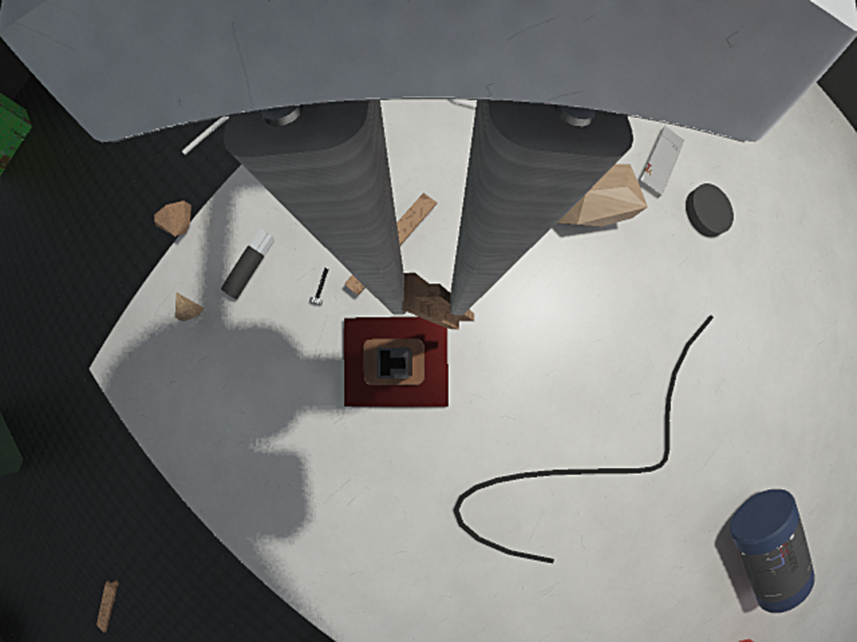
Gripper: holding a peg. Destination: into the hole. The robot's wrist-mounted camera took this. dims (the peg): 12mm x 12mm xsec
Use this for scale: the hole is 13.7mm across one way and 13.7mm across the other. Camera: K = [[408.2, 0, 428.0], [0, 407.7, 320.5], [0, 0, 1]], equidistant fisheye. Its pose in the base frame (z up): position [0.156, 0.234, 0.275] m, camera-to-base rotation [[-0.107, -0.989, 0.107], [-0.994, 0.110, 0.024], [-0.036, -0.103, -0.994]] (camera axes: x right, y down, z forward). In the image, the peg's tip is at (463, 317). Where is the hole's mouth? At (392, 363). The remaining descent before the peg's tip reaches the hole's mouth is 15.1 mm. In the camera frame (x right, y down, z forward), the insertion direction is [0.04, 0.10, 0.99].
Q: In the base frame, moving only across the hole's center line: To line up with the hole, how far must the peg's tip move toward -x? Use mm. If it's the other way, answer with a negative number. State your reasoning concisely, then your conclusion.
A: Move to the right ≈ -38.2 mm, along [-0.11, -0.99, 0.00]
Move toward the bottom of the picture ≈ 23.1 mm, along [-0.99, 0.11, 0.00]
x: -38.2 × -0.11 + 23.1 × -0.99 = -18.7 mm
Answer: 18.7
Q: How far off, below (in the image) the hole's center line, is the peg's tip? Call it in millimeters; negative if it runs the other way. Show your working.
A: Leading end at (463, 317), hole at (392, 363)
Gap along the axis ≈ 15.1 mm
Pushed straight in, it lands at (461, 320)
Its miss has a component of 42.2 px toward the top of the picture
Scale that way ≈ 1.83 px/mm
Offset = 42.2 / 1.83 = 23.1 mm
Answer: -23.1
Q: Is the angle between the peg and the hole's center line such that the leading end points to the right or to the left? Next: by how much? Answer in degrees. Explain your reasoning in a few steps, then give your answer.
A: Leading end at (463, 317)
50 mm back along its center line: (443, 304)
If it were straight, that would be at (469, 303)
The difference has a component of 26.3 px to the left
At about 2.56 px/mm, that's 26.3 / 2.56 = 10.3 mm
Its rear end leans asin(10.3 / 50) = 12° that way, so its leading end points to the right
Answer: right, 12°
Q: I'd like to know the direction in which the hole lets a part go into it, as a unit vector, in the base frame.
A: [0.00, 0.00, -1.00]
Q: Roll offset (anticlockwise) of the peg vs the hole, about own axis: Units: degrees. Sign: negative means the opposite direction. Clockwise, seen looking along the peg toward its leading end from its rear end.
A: -1
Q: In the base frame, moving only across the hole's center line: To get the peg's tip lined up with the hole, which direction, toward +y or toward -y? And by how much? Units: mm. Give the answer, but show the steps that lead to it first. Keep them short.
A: Move to the right ≈ -38.2 mm, along [-0.11, -0.99, 0.00]
Move toward the bottom of the picture ≈ 23.1 mm, along [-0.99, 0.11, 0.00]
y: -38.2 × -0.99 + 23.1 × 0.11 = 40.4 mm
Answer: +y, 40.4 mm
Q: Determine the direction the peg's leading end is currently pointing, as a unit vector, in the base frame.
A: [-0.02, -0.21, -0.98]
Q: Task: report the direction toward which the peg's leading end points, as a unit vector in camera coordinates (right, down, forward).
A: [0.24, 0.09, 0.97]
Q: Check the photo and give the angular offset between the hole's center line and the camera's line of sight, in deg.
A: 7°
